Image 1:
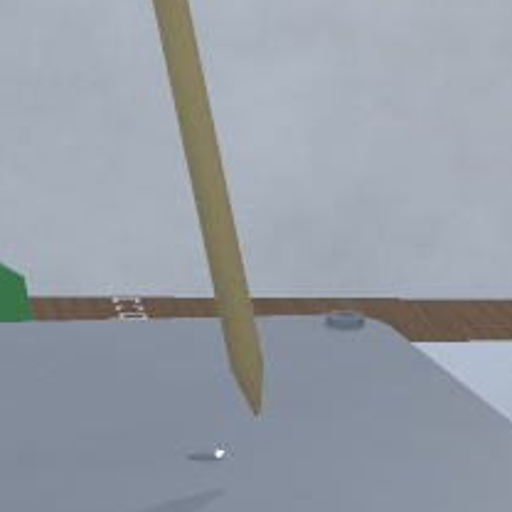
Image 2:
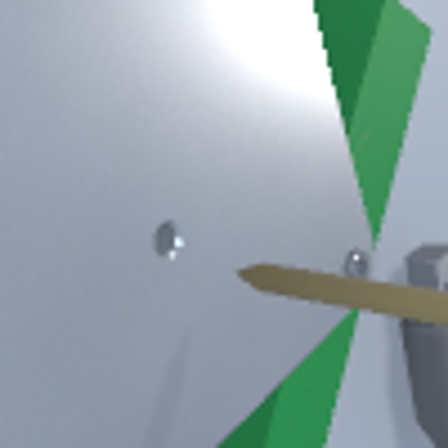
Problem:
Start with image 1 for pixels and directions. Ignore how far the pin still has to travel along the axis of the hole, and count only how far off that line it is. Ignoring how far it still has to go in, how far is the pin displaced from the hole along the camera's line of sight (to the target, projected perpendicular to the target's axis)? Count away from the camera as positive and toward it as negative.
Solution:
-4.3 mm
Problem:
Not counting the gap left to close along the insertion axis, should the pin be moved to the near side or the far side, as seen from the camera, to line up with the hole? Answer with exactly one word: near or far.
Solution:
far
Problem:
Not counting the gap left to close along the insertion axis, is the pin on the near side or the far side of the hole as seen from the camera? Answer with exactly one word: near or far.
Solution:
near
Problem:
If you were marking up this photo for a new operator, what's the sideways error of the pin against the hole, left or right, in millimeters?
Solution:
Right, 4.8 mm
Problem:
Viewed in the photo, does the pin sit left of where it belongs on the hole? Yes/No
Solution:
No
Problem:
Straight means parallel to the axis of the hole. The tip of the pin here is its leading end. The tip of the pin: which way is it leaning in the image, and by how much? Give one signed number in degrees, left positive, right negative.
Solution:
-14°
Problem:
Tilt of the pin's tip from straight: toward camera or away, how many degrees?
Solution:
Toward, 5°
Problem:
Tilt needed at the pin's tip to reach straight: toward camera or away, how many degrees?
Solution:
Away, 5°
